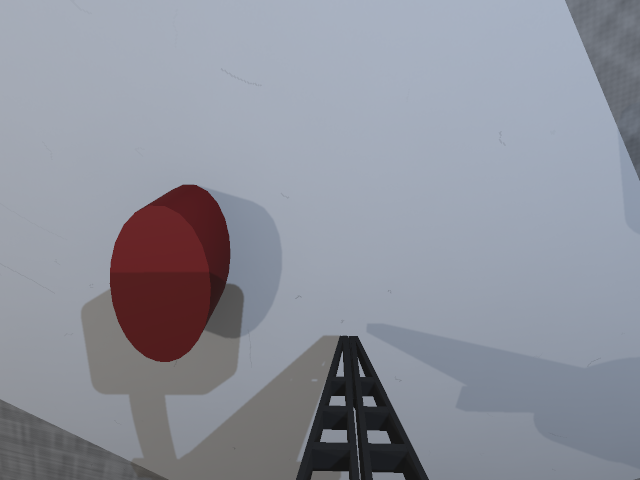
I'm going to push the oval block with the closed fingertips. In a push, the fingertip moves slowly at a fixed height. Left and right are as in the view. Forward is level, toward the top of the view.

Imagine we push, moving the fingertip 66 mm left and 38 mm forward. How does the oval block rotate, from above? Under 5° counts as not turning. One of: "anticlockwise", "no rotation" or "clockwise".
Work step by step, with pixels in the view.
The push goes from (348, 340) to (192, 270).
In the view, it goes mostly left.
The center of mass is at (175, 277).
The push's line passes above the center of mass.
Pushing left, above the center of mass, turns it counterclockwise.
Answer: anticlockwise
